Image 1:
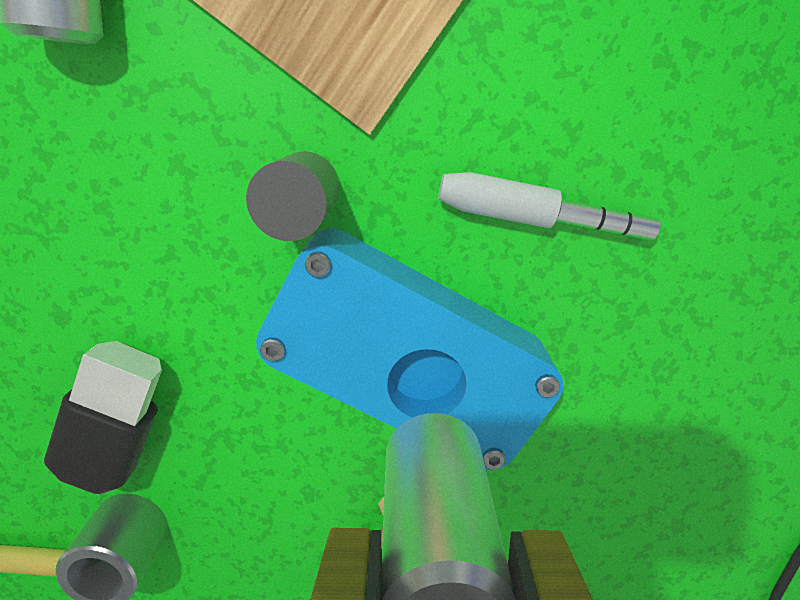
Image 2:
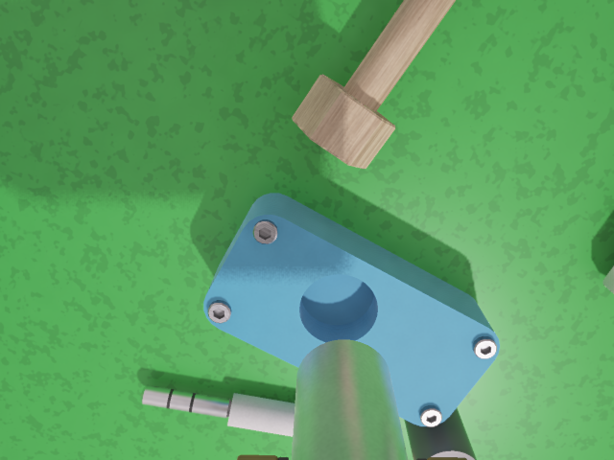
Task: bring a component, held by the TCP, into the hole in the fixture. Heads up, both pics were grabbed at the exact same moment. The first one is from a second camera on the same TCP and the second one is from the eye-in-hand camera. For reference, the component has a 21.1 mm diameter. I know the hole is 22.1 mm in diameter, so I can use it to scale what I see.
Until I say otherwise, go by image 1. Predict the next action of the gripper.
It's lined up and straight, so slide it straight in.
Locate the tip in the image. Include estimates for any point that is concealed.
(432,449)
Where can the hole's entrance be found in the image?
(426,385)
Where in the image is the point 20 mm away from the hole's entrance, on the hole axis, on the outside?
(429,425)
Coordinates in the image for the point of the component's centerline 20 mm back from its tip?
(438,511)
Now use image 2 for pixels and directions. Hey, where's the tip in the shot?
(343,375)
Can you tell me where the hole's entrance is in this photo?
(338,310)
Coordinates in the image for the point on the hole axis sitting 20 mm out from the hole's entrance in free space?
(341,349)
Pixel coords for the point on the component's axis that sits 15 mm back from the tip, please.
(346,419)
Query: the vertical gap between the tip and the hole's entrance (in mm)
30.2 mm
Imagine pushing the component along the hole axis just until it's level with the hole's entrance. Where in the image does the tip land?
(338,311)
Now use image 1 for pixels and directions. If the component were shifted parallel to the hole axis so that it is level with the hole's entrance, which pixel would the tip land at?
(427,384)
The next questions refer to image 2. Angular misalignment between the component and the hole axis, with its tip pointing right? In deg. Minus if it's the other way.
0.4
